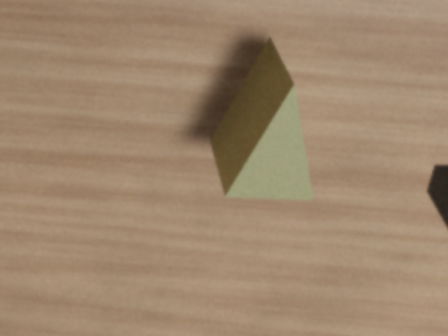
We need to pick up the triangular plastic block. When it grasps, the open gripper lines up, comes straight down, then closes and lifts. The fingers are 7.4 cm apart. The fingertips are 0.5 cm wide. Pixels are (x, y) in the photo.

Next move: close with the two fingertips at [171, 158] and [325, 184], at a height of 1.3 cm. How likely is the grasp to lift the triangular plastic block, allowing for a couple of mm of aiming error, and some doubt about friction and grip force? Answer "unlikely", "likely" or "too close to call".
too close to call
